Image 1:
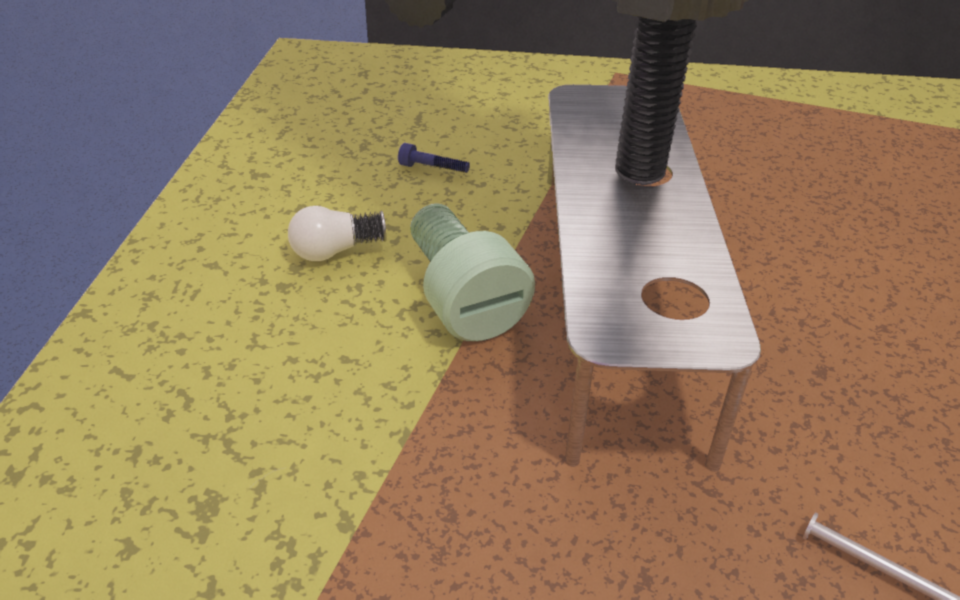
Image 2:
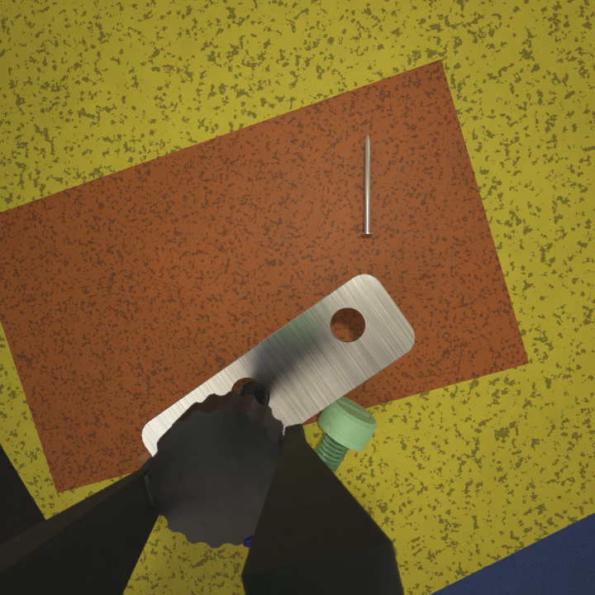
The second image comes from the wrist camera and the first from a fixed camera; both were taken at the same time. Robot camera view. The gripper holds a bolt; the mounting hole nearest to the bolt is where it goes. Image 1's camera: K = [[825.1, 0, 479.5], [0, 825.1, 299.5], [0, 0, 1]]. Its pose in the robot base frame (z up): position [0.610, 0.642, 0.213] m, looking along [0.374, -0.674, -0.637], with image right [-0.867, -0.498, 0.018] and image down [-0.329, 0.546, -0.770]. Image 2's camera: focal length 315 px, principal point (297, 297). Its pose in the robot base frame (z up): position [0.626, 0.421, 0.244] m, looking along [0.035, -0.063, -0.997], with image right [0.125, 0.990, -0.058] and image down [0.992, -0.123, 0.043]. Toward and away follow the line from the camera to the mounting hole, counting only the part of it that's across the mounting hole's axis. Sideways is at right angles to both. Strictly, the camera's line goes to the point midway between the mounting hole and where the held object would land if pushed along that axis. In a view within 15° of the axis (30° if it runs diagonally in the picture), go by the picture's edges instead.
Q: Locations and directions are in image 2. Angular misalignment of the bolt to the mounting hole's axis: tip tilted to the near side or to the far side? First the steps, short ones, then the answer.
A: If it were straight, the bolt would be seen about 22° from end-on
It's seen about 19° from end-on
Its tail end leans 22 - 19 = 3° to the near side, so its tip points to the far side
Answer: far side

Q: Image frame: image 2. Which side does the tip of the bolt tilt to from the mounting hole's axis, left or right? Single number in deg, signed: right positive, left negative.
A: -1

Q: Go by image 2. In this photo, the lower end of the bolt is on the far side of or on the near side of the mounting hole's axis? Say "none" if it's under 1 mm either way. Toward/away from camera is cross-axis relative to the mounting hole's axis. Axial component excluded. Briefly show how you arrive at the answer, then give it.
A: Image 2: tip at (254, 395), mounting hole at (247, 394)
Image 1: tip at (639, 170), mounting hole at (644, 171)
Let g be the gap along the axis, d the offset away from image 2's camera, and s the offset to the right in image 2
s ≈ 4.3 mm
In image 2 it looks -1.6 mm out along the axis: 0.39 g + 0.92 d - 0.02 s = -1.6
In image 1 it looks -0.1 mm out along the axis: 0.87 g + 0.4 d - 0.29 s = -0.1
Solving: g = 2.6 mm, d = -2.7 mm
Answer: near side

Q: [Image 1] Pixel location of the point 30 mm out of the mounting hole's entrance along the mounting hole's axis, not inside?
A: (656, 99)

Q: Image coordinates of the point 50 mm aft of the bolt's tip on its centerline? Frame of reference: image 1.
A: (662, 47)

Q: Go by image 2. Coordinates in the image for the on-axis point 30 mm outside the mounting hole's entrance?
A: (235, 413)

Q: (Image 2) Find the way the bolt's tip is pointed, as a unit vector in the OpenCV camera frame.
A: [0.01, 0.00, 1.00]

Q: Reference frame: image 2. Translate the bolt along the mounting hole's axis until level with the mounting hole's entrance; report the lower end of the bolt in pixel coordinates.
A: (255, 394)

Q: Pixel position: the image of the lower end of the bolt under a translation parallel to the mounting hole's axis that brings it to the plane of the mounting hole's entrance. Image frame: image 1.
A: (638, 176)
